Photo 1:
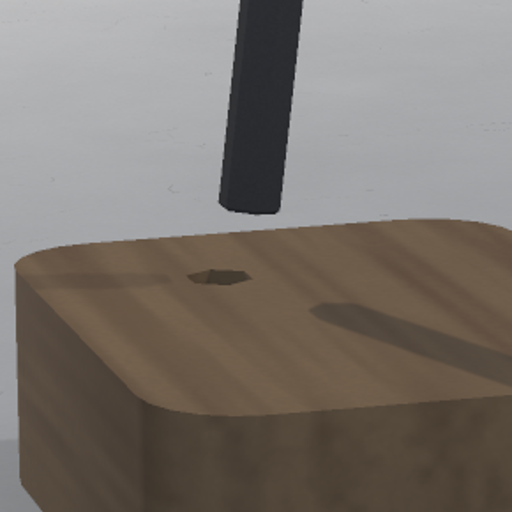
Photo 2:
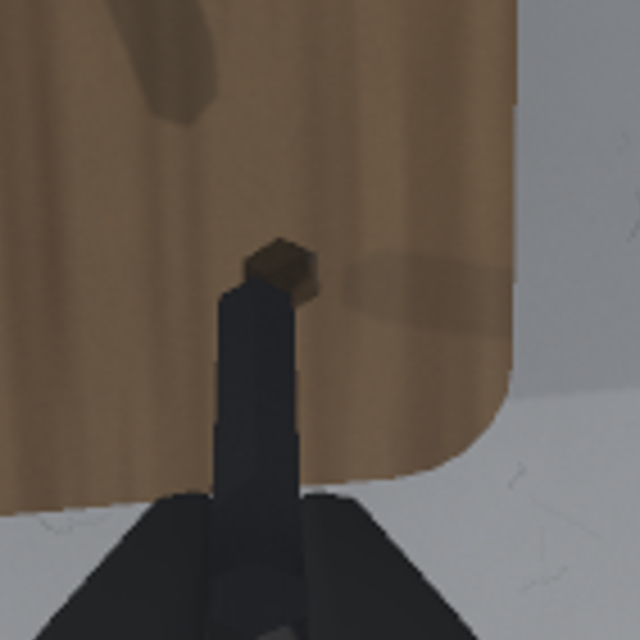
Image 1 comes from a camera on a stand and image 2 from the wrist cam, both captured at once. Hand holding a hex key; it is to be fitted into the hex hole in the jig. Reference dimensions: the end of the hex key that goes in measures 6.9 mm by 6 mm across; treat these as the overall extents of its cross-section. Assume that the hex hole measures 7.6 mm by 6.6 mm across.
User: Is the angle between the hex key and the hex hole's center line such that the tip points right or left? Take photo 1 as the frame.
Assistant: left

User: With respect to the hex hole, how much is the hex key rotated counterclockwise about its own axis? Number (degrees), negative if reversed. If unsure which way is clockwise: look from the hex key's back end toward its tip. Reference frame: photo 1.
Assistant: -1

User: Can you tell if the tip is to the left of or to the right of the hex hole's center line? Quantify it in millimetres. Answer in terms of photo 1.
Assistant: 3.2 mm right

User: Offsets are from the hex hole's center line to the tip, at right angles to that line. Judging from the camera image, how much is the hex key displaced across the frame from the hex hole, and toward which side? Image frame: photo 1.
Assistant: 3.2 mm toward the right

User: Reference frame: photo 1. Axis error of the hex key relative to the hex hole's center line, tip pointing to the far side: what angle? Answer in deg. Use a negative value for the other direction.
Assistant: -4
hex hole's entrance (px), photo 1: (219, 277)
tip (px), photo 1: (248, 210)
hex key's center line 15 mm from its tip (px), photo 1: (263, 72)
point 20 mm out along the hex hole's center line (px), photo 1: (217, 96)
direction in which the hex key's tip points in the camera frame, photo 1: [-0.08, 0.98, 0.20]
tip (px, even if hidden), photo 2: (256, 311)
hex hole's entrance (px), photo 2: (280, 277)
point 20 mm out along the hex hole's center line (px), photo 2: (318, 399)
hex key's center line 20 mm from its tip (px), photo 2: (256, 456)
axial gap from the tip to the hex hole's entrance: 7.4 mm
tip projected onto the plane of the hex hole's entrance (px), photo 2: (244, 270)
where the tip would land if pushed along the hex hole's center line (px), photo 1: (249, 277)
